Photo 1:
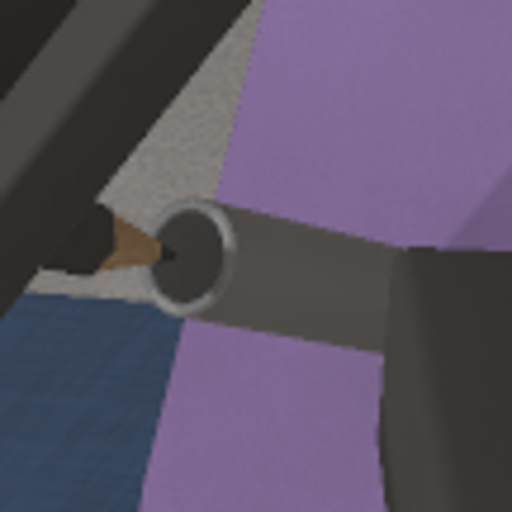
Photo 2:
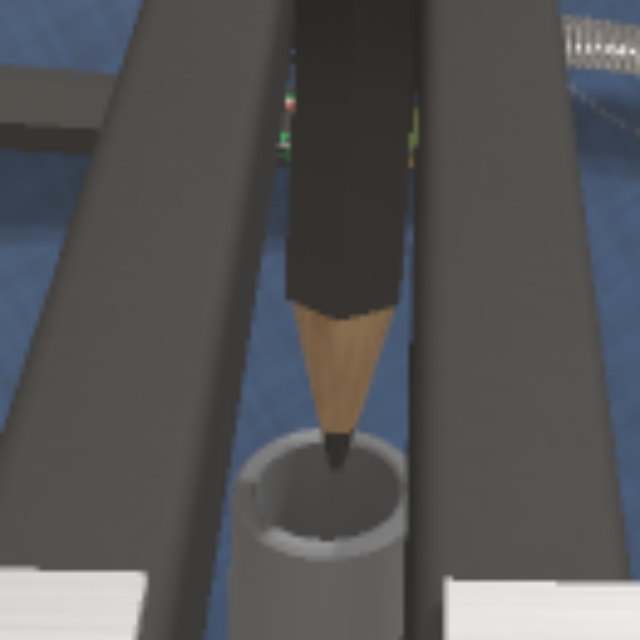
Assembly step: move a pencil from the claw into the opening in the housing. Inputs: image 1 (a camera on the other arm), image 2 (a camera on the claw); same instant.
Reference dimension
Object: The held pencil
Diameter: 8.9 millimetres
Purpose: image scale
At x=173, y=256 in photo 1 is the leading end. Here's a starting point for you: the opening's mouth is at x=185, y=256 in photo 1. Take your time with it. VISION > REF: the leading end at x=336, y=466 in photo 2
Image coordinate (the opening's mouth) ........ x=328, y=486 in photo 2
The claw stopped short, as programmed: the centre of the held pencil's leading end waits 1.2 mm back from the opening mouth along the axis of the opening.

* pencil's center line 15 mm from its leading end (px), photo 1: x=84, y=236
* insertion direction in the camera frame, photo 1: [0.56, 0.22, 0.80]
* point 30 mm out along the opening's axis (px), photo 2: x=347, y=98
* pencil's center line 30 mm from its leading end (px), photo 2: x=355, y=78
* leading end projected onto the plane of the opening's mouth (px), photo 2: x=335, y=481
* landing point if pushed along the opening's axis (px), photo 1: x=180, y=257
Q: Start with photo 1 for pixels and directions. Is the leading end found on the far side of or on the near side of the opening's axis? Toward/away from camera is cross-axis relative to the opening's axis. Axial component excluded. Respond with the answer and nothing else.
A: far side
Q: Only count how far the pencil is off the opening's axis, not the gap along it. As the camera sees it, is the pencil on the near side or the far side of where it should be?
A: the far side
